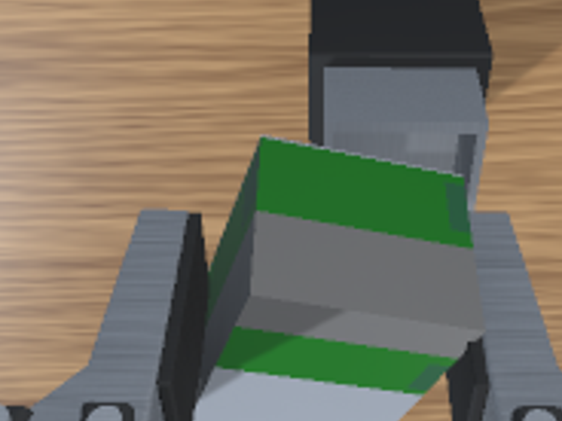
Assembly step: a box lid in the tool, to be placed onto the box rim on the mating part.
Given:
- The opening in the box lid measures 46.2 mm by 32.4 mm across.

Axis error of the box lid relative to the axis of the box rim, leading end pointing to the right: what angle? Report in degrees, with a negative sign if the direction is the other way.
0.3
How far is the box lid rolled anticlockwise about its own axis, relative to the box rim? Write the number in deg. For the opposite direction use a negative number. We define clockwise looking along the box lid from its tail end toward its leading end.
-17.0
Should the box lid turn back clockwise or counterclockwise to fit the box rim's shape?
counterclockwise
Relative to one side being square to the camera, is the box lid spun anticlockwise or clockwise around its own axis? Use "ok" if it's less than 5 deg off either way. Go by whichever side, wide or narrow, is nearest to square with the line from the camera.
clockwise
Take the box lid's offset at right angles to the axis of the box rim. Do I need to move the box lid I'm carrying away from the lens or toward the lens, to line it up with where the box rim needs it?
I need to move it away from the lens.
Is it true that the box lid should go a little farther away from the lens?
Yes
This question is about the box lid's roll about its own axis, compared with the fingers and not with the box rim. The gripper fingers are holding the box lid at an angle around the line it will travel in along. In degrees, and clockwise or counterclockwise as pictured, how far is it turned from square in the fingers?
17.0 degrees, clockwise
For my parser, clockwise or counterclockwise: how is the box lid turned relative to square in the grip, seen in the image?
clockwise
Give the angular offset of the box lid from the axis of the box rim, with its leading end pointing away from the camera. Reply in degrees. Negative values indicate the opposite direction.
-9.3
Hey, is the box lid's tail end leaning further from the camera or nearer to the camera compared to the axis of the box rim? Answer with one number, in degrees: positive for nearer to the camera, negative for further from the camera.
-9.3
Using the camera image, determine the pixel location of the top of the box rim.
(399,206)
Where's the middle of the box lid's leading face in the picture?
(321,233)
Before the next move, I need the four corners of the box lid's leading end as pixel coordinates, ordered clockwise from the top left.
(261,133), (462,173), (366,308), (202,282)
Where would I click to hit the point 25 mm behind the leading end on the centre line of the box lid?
(320,359)
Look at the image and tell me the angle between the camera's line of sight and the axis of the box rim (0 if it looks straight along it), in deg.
45.5 deg
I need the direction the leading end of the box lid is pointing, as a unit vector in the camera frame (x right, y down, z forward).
[0.00, -0.74, 0.67]
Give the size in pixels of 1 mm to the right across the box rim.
4.9
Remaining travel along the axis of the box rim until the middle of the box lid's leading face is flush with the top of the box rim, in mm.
14 mm
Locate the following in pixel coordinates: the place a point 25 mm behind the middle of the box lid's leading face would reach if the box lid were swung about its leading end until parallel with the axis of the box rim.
(319,346)
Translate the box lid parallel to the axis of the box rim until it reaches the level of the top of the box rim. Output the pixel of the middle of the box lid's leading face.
(321,182)
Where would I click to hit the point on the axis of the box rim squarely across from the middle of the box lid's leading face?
(403,257)
